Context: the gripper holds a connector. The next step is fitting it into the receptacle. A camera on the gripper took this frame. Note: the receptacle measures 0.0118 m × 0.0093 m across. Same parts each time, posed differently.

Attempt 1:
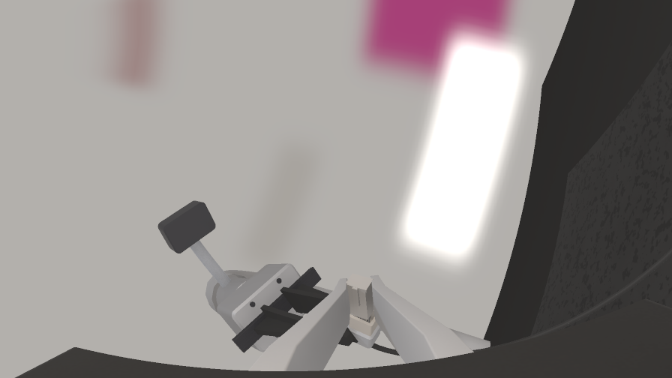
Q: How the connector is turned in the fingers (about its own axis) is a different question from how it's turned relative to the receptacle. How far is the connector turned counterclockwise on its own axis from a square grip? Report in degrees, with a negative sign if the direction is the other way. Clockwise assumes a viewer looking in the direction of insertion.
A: -29

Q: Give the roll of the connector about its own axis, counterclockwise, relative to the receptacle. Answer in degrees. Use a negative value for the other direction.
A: +3

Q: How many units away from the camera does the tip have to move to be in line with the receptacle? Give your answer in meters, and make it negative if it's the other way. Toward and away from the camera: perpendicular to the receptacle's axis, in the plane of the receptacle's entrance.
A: +0.0035

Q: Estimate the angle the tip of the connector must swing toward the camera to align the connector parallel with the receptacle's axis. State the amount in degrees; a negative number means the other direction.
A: -4

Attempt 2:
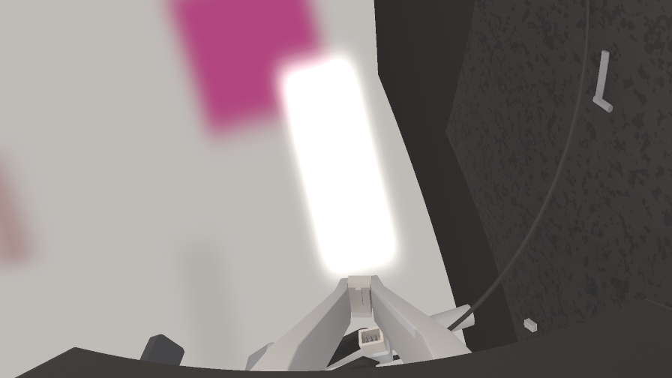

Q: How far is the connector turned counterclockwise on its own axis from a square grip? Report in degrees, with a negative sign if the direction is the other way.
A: -8

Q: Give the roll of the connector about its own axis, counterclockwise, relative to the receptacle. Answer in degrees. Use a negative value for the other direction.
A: -8

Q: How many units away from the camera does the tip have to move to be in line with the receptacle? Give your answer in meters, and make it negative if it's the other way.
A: -0.0011

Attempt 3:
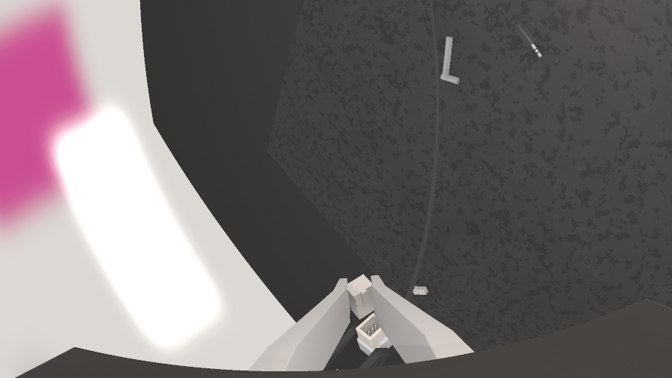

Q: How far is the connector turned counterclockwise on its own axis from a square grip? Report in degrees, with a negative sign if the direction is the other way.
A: +31

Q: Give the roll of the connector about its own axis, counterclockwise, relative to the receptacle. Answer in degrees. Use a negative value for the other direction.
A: -10

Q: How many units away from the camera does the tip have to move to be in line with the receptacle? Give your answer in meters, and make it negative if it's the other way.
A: -0.0047

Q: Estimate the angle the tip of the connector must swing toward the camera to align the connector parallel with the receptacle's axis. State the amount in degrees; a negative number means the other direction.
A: +4

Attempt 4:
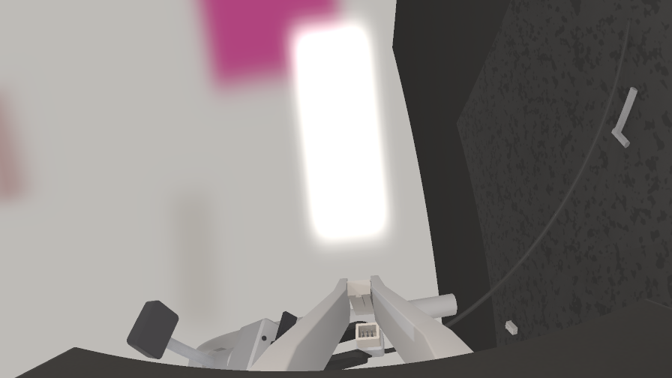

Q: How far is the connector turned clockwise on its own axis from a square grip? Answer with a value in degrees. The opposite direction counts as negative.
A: +3

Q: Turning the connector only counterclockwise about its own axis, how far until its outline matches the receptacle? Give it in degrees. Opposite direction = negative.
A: 0

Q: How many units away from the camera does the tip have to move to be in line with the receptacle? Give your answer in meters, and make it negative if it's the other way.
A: +0.0020

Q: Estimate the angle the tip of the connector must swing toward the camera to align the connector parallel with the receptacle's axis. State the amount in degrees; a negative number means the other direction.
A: +9

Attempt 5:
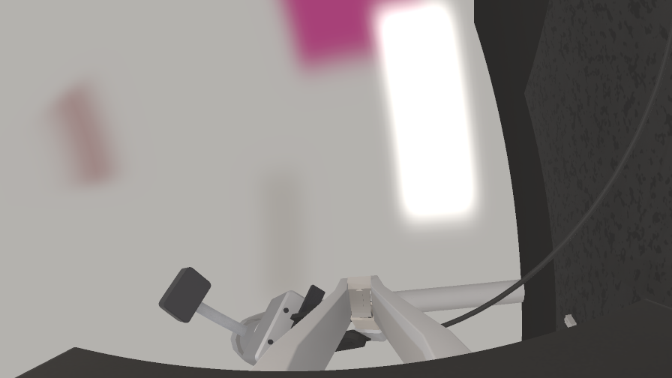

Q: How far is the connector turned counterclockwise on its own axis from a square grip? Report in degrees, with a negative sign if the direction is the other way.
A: -3

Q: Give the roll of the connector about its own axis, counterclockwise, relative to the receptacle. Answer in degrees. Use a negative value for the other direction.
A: +15

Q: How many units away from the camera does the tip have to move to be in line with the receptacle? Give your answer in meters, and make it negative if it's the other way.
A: +0.0024

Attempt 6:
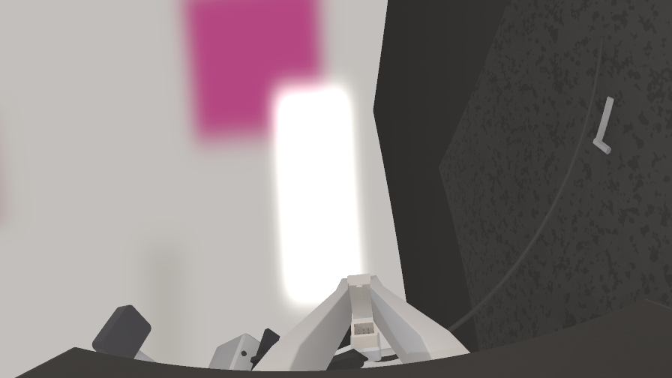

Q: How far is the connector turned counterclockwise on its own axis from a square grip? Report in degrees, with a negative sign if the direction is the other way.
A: 0

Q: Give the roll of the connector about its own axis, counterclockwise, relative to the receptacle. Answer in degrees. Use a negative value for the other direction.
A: 0

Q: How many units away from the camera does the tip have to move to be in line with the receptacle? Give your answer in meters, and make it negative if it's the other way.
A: +0.0003

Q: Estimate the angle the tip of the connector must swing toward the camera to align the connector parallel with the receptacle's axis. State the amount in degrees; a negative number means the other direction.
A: 0

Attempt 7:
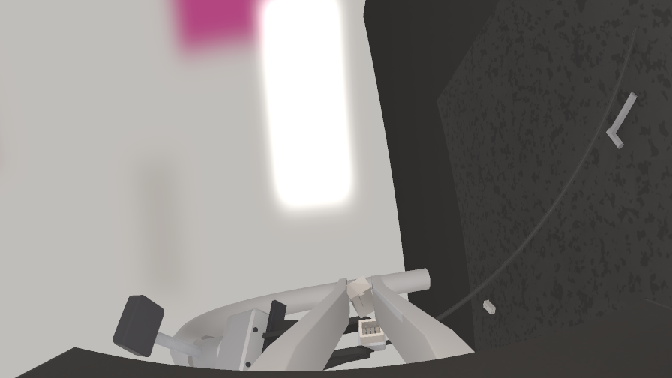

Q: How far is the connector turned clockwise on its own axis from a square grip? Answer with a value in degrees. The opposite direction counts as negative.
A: -24

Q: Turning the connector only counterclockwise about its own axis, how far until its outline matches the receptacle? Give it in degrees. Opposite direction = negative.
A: -24

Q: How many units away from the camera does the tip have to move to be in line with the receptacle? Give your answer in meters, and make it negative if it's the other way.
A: +0.0006

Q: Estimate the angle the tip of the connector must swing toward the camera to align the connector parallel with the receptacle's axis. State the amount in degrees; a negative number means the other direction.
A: +1
